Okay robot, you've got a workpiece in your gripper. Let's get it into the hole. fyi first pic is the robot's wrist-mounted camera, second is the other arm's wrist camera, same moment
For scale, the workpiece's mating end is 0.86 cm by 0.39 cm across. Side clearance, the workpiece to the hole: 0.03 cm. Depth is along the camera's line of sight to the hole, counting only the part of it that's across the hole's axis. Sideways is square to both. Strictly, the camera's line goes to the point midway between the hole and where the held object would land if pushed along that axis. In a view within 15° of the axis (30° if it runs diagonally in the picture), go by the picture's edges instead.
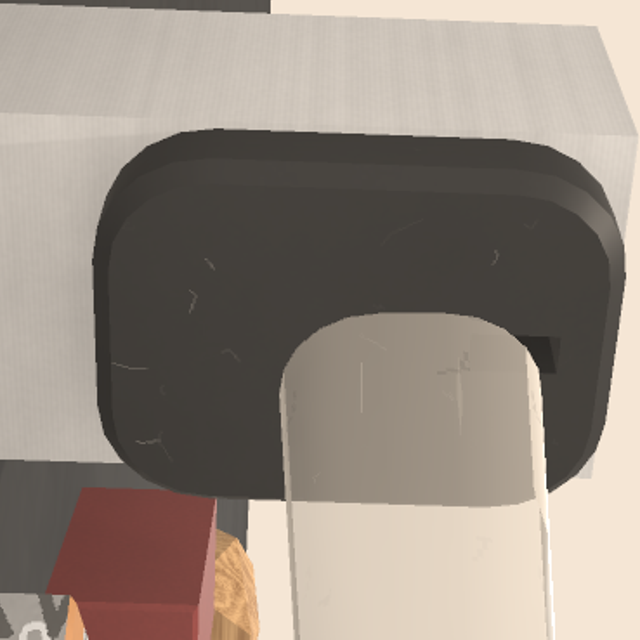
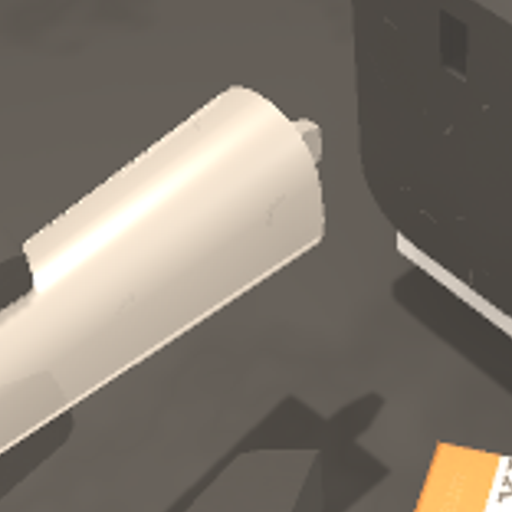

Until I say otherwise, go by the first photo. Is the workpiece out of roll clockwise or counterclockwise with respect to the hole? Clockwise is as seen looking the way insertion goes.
Counterclockwise
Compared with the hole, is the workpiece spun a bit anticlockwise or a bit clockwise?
anticlockwise
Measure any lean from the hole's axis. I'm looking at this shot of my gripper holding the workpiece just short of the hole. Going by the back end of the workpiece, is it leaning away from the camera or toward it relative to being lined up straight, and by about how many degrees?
Away from the camera, 3°
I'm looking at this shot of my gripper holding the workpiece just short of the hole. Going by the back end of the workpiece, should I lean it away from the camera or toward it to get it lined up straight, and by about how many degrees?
Toward the camera, 3°
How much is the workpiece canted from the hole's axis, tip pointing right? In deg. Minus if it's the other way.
0
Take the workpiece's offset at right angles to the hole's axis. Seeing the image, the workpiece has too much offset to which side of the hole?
The left
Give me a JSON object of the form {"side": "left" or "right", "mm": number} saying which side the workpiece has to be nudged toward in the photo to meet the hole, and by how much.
{"side": "right", "mm": 10}
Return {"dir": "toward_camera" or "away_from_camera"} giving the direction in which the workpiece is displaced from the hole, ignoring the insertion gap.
{"dir": "toward_camera"}
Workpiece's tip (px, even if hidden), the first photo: [407, 344]
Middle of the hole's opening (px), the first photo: [514, 354]
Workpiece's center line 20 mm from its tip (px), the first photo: [416, 495]
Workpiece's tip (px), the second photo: [315, 136]
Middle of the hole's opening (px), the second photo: [453, 46]
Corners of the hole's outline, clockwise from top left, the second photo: [440, 8], [466, 25], [466, 83], [440, 66]
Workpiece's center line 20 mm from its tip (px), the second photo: [186, 228]
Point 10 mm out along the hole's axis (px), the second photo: [391, 86]
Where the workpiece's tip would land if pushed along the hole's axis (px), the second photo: [399, 82]
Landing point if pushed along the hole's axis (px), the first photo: [402, 266]
